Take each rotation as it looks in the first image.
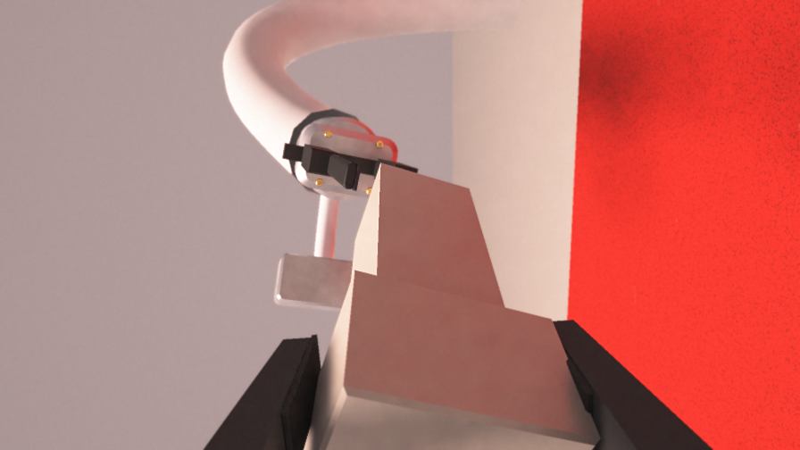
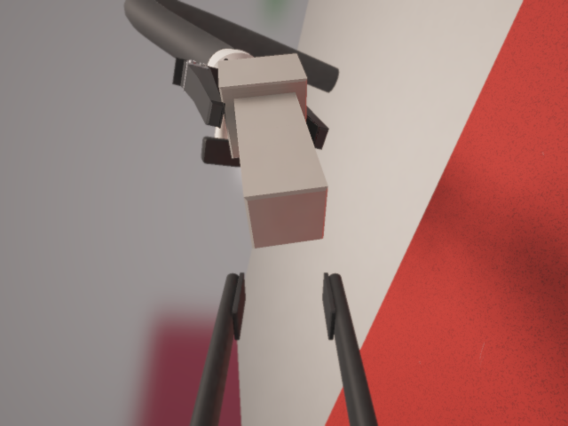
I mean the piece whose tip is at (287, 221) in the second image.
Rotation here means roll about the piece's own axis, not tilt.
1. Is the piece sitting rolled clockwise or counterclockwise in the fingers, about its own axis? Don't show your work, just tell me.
Clockwise
